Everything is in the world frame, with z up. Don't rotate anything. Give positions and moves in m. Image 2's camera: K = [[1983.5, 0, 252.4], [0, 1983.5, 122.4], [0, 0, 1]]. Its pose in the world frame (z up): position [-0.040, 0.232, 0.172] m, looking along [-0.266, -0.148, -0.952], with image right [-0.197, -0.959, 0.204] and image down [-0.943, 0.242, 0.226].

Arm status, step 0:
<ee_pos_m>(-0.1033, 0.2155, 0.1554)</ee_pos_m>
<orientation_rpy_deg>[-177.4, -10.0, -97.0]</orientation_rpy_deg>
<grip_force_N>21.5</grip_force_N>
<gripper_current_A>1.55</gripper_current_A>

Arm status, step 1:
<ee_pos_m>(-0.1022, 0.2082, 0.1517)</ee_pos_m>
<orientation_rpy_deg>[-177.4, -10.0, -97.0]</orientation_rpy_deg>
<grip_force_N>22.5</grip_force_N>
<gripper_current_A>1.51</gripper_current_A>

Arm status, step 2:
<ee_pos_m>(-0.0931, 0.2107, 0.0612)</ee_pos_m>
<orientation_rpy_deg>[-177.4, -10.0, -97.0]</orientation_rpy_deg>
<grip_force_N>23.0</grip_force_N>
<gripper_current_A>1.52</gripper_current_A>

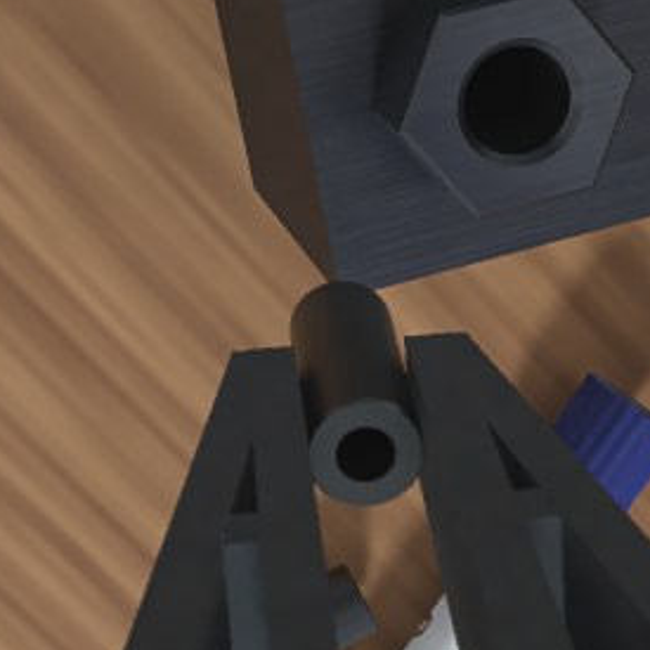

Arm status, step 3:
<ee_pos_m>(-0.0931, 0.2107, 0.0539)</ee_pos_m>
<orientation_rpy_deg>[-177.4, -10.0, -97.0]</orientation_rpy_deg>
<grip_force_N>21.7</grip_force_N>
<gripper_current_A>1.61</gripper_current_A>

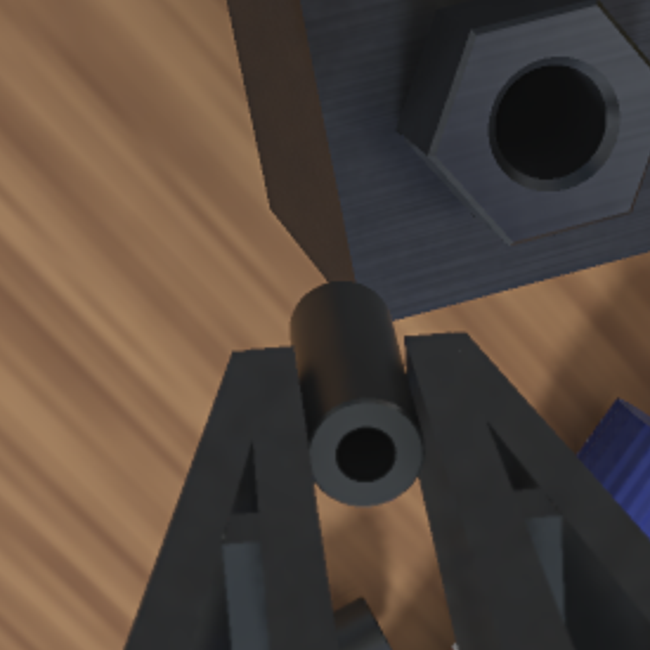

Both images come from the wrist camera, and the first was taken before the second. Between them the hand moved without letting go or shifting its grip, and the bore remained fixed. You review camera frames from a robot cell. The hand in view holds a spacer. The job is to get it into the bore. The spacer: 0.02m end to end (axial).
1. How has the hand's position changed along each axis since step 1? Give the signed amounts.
(0.0091, 0.0025, -0.0978)

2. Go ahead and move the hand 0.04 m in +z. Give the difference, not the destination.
(0.0000, 0.0000, 0.0400)
